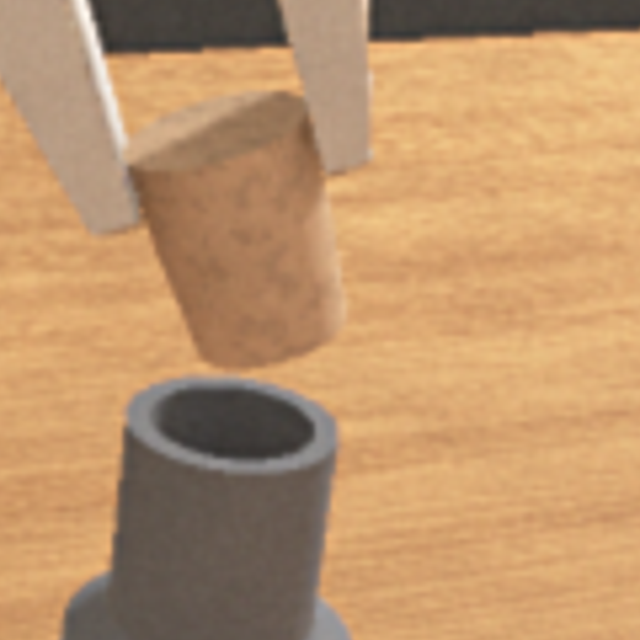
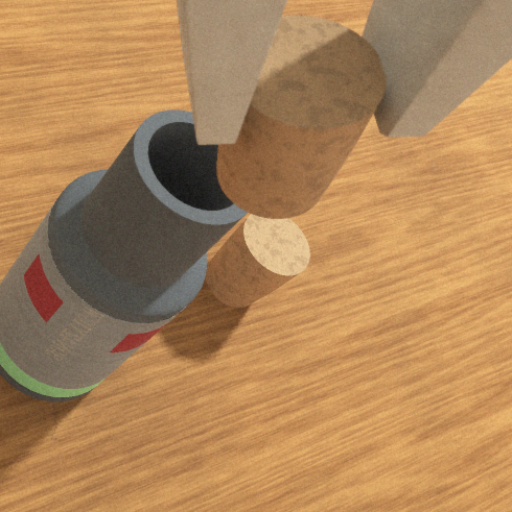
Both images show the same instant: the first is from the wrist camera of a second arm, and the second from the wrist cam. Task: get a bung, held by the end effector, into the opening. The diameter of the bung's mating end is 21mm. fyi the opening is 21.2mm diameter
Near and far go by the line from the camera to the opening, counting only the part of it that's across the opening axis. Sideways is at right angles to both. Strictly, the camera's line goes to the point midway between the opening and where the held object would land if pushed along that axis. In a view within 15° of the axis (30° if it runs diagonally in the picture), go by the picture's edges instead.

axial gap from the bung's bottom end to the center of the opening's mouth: 19.4 mm
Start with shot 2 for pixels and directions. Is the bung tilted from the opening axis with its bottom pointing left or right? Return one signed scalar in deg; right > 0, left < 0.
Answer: 16
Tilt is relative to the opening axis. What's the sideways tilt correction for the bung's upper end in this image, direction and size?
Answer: Right, 16°
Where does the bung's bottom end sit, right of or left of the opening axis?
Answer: right
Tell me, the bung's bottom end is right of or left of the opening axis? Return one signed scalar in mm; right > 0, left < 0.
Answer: 11.0
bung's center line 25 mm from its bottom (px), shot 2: (304, 76)
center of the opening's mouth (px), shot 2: (196, 165)
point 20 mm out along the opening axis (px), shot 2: (249, 104)
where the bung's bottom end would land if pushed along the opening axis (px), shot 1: (254, 476)
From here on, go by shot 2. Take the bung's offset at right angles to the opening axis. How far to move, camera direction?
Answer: 9.8 mm away from the camera.
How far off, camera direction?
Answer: 9.8 mm too close to the camera.
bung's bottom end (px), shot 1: (272, 332)
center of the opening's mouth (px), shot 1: (232, 422)
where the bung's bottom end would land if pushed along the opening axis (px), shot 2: (214, 229)
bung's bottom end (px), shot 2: (270, 174)
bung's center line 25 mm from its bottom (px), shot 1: (218, 141)
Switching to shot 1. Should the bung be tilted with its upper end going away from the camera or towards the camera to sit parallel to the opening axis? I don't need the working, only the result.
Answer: away
